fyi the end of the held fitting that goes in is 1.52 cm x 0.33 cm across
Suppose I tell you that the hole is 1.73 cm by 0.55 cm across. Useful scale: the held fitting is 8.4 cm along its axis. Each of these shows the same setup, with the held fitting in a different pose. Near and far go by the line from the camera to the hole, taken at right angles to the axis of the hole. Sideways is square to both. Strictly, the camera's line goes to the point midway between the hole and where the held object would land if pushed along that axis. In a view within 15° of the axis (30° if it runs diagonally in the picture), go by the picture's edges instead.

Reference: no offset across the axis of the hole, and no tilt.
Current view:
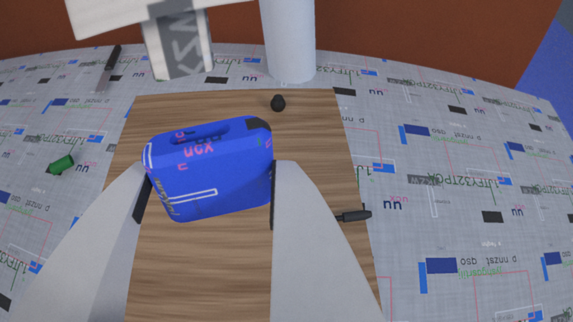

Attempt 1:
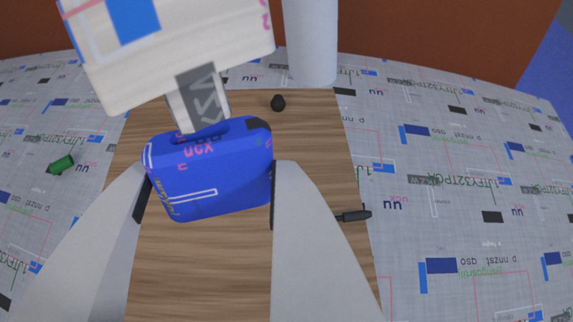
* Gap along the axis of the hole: 2.9 mm

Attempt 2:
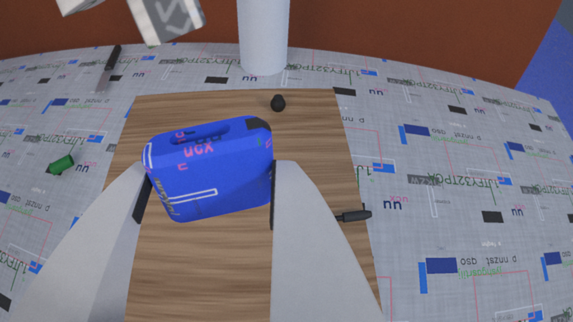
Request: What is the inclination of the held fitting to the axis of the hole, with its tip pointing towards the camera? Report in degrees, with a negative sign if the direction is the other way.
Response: 10
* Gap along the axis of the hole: 28.0 mm

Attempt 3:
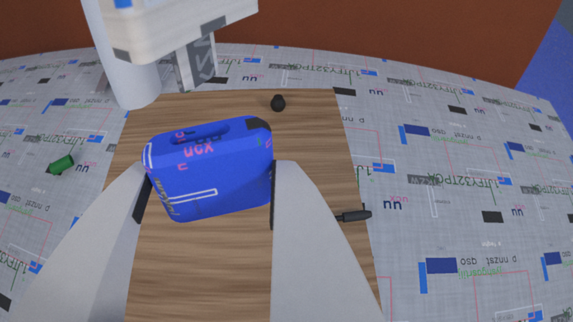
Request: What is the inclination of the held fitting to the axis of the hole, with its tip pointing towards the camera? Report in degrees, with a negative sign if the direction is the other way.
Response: -2
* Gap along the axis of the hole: 8.9 mm

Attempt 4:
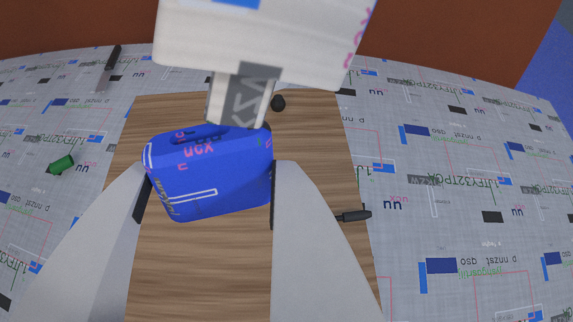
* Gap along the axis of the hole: 5.1 mm

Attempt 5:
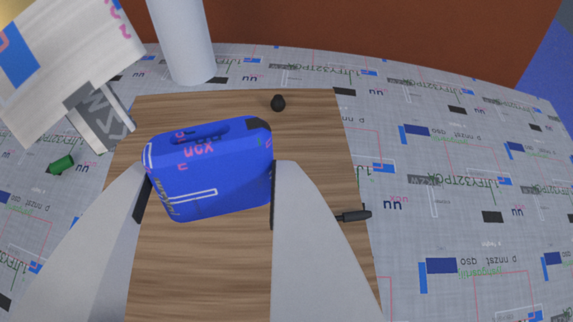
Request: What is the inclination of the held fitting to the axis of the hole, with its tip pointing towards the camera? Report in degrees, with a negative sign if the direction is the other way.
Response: 11
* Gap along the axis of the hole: 2.0 mm

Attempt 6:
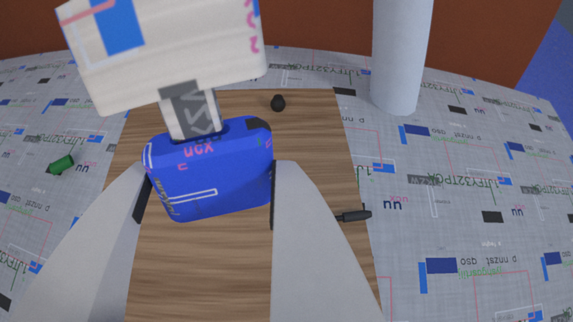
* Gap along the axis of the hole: 0.6 mm

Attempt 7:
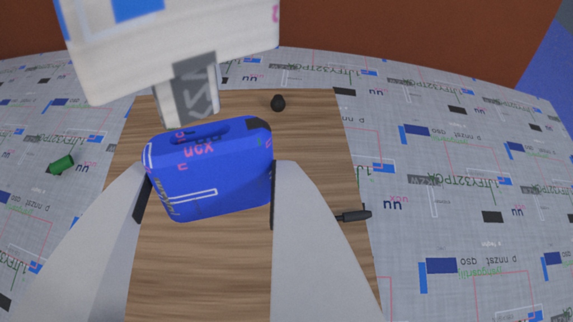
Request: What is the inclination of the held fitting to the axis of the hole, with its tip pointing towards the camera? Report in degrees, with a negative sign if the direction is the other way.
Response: -4
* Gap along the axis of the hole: 8.5 mm
